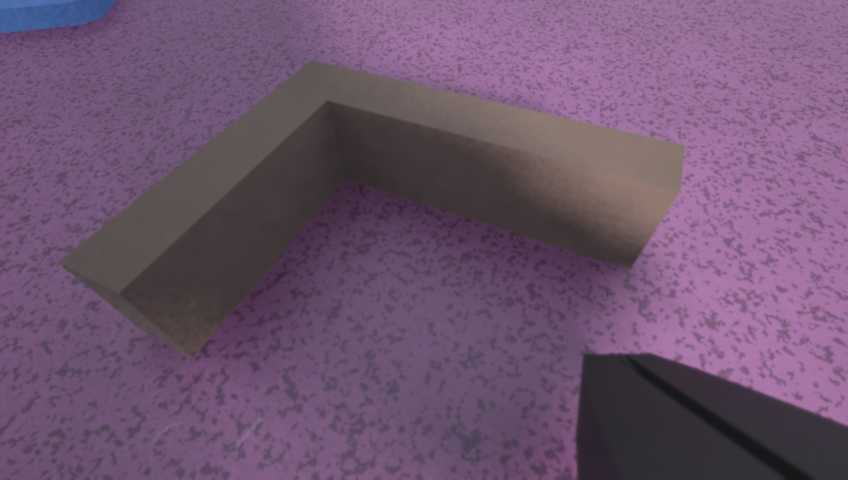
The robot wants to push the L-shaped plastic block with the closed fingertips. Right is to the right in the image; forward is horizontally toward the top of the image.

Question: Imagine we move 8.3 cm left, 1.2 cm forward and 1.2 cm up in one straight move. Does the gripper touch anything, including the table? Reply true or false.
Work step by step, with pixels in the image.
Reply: Path of the gripper's tip: (612, 374) to (224, 301)
Height above the table: 1.5 cm to 2.7 cm
Nothing is in the way.
Answer: false
